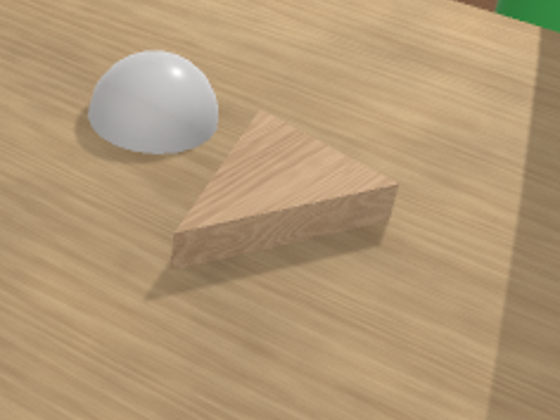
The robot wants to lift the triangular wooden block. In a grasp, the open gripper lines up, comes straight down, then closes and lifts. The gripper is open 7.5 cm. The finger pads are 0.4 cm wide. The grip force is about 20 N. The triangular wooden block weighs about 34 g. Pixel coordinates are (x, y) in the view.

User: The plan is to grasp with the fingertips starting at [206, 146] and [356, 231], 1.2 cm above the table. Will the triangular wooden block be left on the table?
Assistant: No
